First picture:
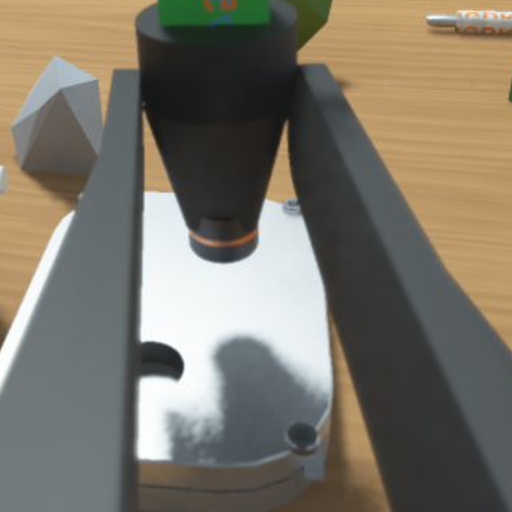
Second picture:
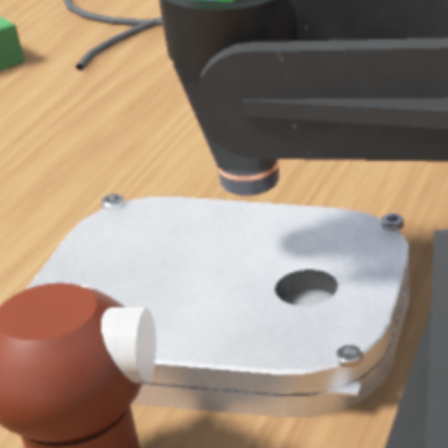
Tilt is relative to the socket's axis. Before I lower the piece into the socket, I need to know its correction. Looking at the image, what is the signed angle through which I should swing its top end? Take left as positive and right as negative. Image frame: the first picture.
-2°
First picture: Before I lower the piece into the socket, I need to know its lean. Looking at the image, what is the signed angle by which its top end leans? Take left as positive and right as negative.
2°
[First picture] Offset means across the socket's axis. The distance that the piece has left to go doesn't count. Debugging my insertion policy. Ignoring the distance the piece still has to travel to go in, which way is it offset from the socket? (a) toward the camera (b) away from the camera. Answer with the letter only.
b
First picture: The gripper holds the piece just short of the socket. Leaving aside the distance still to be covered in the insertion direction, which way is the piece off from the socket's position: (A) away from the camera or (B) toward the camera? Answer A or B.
A
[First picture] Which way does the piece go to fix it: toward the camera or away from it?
Toward the camera, 11.8 mm.
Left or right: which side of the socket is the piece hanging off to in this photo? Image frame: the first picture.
right
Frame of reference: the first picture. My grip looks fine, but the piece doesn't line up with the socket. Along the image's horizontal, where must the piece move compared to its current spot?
To the left of it.
